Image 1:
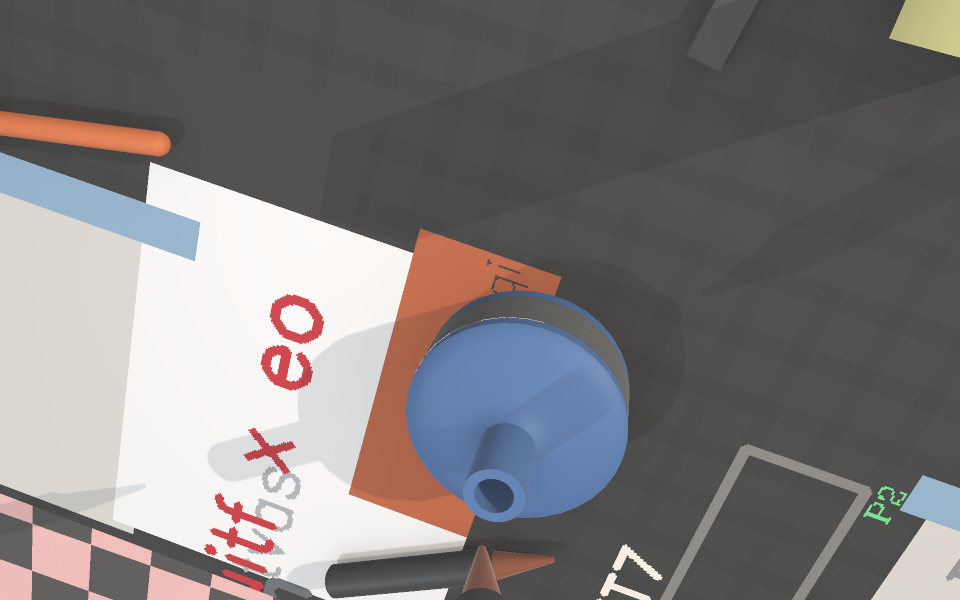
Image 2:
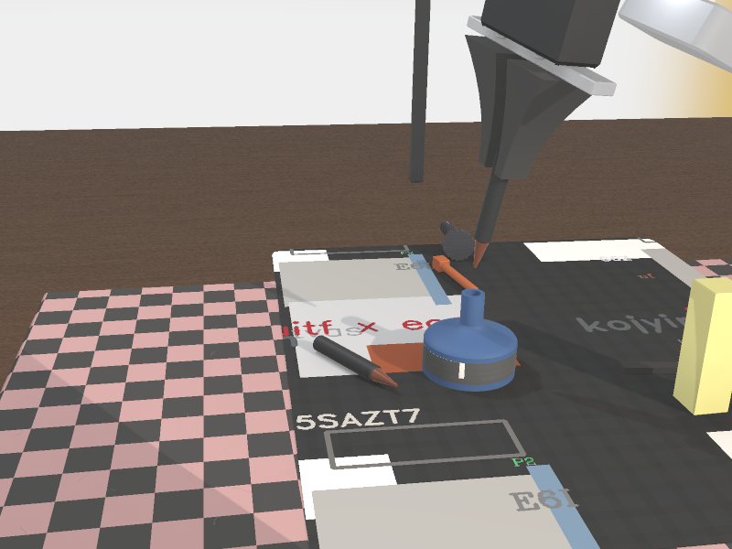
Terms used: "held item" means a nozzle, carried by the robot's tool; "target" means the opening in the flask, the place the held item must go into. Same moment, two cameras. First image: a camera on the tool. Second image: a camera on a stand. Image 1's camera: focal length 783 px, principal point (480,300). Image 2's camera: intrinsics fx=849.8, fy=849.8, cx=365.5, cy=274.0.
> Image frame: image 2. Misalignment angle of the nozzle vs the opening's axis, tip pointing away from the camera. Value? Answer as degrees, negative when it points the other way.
+5.4
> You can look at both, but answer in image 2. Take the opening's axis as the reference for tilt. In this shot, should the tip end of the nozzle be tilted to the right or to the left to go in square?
It should be tilted to the right.
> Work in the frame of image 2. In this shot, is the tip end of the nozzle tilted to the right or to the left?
It's tilted to the left.
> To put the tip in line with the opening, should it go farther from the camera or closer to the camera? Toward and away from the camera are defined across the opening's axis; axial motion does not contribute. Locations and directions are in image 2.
Farther
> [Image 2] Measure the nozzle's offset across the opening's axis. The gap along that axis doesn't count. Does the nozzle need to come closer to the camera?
No.
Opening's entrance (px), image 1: (493,496)
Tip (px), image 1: (482,548)
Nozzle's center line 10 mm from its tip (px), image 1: (481,583)
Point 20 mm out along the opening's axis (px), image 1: (474,563)
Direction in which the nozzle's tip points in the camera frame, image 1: [0.01, -0.29, 0.96]
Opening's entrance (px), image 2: (473,293)
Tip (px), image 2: (474,267)
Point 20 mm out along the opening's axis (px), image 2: (475,259)
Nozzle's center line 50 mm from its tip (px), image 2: (497,183)
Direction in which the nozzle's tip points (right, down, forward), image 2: [-0.18, 0.87, 0.46]
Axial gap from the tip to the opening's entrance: 15.5 mm
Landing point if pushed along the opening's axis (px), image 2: (473,293)
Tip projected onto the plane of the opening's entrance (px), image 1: (496,498)
